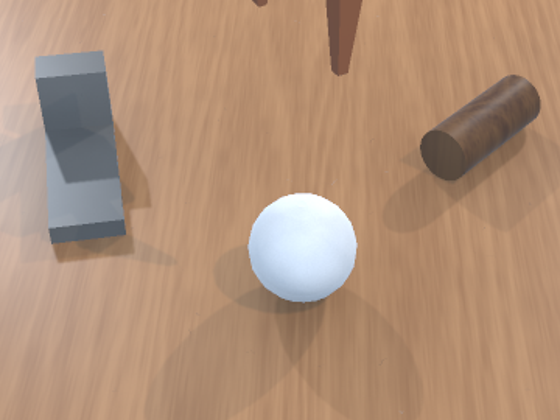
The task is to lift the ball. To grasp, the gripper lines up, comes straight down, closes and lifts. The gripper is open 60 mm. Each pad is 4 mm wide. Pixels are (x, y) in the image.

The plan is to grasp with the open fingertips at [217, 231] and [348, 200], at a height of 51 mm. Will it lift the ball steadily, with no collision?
No
